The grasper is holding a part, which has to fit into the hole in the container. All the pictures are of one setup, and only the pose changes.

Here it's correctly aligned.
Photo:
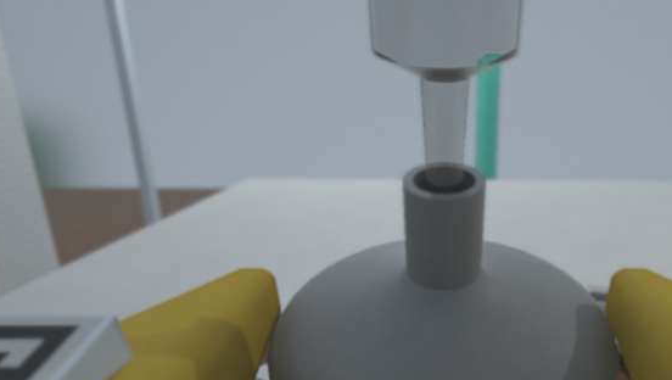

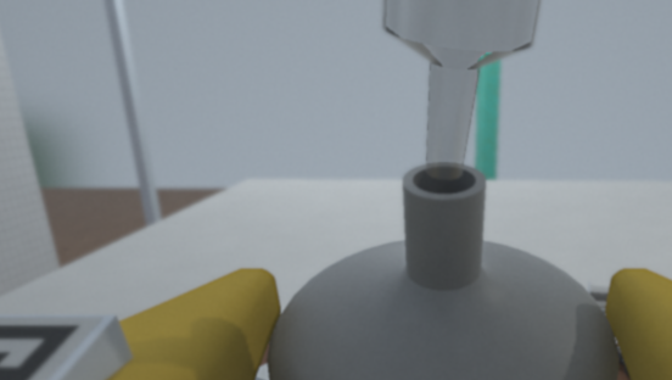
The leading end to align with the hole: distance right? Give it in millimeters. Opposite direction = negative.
0
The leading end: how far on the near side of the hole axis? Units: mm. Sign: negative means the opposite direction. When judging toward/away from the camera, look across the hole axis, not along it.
2
